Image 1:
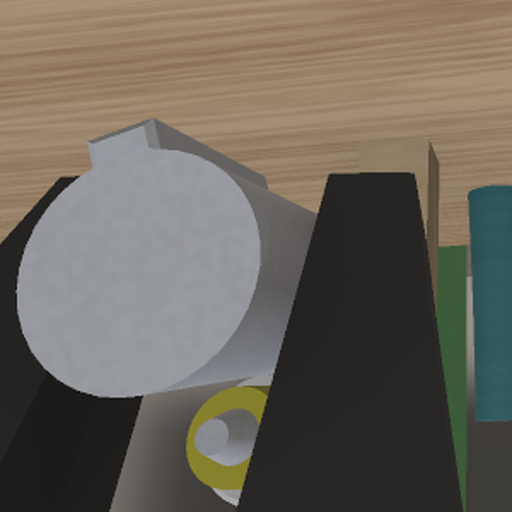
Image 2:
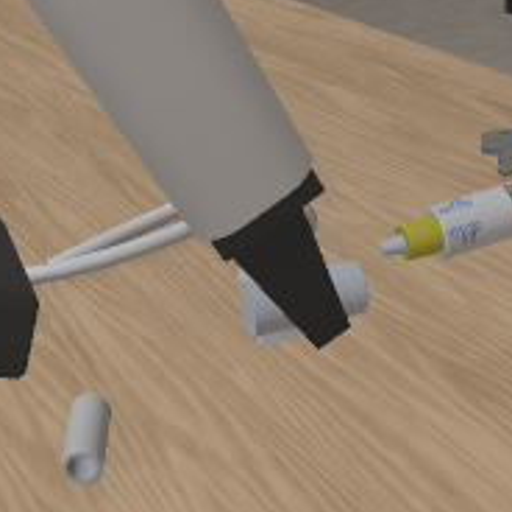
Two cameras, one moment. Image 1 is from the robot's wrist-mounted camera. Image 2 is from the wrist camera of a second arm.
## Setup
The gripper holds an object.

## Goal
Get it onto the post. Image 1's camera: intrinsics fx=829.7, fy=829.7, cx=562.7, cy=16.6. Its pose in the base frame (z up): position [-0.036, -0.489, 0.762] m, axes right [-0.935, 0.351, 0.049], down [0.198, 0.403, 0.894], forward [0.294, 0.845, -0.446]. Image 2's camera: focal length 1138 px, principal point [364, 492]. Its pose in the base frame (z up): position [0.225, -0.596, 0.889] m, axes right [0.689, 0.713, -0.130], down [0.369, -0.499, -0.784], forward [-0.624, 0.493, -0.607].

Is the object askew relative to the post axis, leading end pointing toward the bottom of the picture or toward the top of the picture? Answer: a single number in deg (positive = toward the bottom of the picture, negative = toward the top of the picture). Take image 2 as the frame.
5.2
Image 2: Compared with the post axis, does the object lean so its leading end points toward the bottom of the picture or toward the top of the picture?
down
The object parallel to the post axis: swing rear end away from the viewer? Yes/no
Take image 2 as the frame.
yes
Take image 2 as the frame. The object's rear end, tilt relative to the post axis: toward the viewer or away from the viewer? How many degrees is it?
toward, 3.1°
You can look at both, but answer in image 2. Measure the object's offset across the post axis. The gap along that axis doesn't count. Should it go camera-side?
Yes.
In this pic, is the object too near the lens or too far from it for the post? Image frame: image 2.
Too far
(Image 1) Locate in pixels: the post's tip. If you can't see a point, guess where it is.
[211, 437]
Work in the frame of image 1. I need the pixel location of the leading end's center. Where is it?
[291, 289]
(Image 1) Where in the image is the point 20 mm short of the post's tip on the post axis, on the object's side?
[110, 438]
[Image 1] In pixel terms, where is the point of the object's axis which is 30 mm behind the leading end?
[147, 268]
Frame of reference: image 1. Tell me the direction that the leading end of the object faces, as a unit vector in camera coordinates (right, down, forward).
[-0.02, 0.35, 0.94]
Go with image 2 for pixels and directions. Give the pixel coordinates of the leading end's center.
[358, 287]
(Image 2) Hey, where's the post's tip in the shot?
[381, 250]
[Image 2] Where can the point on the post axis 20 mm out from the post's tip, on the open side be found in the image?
[308, 272]
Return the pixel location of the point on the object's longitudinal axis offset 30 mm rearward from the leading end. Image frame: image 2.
[251, 309]
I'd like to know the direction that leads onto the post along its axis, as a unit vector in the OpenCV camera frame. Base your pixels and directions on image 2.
[0.92, -0.33, 0.23]
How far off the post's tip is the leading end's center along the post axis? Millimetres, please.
5 mm
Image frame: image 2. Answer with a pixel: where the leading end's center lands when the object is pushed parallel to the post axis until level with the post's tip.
[375, 281]
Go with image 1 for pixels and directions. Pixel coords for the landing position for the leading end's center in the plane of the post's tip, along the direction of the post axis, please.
[305, 297]
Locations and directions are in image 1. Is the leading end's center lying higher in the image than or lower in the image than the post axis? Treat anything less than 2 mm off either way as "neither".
higher
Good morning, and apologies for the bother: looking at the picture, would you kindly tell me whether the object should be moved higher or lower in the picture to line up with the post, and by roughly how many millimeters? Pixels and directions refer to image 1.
Lower, by 14 mm
